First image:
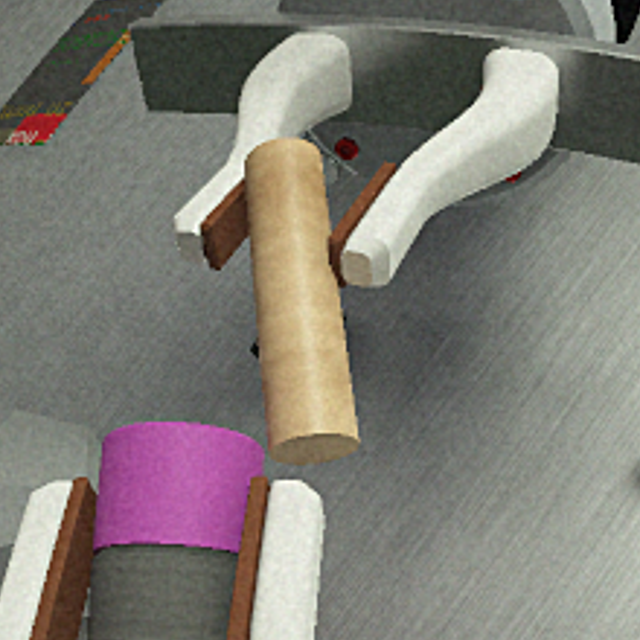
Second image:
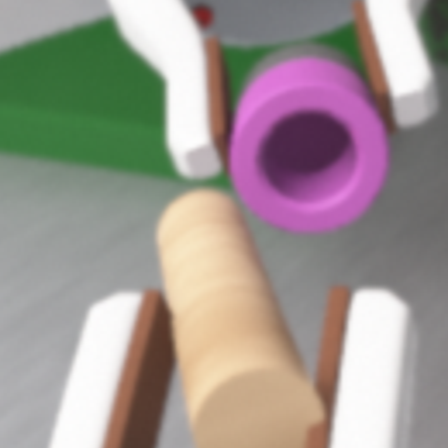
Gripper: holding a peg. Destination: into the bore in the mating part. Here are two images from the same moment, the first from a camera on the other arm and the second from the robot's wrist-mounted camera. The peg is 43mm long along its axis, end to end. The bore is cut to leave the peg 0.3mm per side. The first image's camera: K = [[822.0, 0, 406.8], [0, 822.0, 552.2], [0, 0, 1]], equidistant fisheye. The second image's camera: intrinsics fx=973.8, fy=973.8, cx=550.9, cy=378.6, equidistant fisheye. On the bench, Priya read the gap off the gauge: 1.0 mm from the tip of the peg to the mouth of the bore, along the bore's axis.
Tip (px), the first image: (314, 449)
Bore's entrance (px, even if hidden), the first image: (183, 446)
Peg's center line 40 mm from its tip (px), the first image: (284, 180)
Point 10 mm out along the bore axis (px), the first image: (191, 365)
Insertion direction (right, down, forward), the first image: [-0.02, 0.99, -0.17]
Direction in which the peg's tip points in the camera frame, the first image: [0.14, 0.97, -0.19]
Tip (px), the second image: (203, 234)
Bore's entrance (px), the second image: (310, 160)
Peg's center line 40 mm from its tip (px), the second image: (252, 406)
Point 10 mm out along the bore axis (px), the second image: (312, 189)
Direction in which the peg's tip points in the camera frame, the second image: [-0.41, -0.48, 0.77]
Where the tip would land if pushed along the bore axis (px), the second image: (203, 231)
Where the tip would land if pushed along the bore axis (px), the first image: (313, 458)
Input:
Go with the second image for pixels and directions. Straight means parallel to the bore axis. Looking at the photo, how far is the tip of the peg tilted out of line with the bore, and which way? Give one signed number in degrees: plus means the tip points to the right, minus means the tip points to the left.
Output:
-9°
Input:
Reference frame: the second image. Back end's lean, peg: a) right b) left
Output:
a
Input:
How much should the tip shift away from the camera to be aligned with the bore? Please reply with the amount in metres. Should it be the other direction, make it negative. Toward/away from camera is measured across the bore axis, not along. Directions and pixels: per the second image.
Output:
-0.0094
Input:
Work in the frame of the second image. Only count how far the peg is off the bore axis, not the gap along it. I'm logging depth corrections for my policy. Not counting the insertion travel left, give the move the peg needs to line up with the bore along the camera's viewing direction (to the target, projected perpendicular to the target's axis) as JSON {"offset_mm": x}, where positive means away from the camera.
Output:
{"offset_mm": -9.4}
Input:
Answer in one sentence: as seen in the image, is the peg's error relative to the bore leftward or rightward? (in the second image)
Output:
Its error is leftward.
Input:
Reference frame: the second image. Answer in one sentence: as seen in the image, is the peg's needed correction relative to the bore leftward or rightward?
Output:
Its needed correction is rightward.
